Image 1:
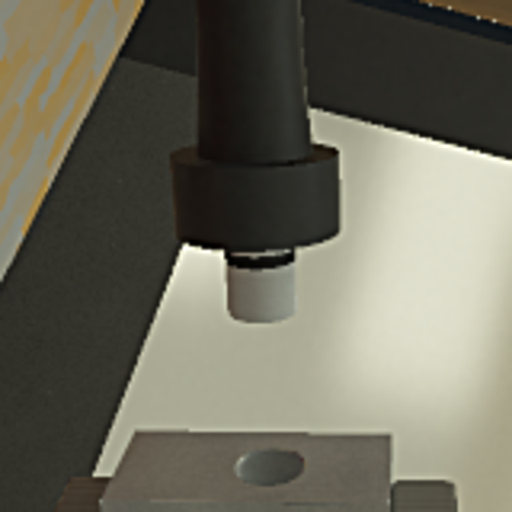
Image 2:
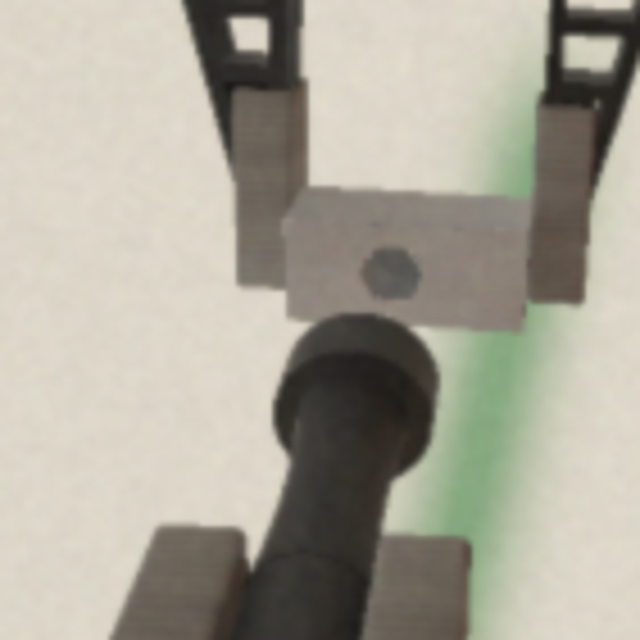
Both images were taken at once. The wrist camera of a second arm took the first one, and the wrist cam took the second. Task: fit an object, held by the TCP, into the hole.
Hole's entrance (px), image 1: [270, 465]
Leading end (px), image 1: [262, 312]
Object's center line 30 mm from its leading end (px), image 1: [251, 71]
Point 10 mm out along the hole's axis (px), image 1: [267, 402]
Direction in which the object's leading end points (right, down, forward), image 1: [-0.01, 0.95, 0.31]
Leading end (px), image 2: [372, 338]
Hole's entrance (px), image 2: [392, 275]
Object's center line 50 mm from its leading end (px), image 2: [315, 579]
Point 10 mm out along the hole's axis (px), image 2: [384, 300]
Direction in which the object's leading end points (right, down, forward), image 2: [0.00, -0.45, 0.89]
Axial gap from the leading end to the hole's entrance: 23 mm
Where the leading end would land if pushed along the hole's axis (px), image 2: [392, 275]
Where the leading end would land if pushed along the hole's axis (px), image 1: [270, 465]
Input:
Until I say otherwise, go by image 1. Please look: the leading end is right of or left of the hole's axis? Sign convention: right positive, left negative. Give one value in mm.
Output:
0
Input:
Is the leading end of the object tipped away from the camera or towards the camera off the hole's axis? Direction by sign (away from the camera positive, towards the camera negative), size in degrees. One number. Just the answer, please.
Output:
-5
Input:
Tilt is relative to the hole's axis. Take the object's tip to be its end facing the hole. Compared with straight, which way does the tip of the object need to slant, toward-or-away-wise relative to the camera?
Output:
Away from the camera
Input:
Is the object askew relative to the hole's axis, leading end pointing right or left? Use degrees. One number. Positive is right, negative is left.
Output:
0
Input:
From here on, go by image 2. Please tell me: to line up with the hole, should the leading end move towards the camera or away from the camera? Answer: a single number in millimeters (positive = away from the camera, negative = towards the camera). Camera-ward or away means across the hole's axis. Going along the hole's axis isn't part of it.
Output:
0
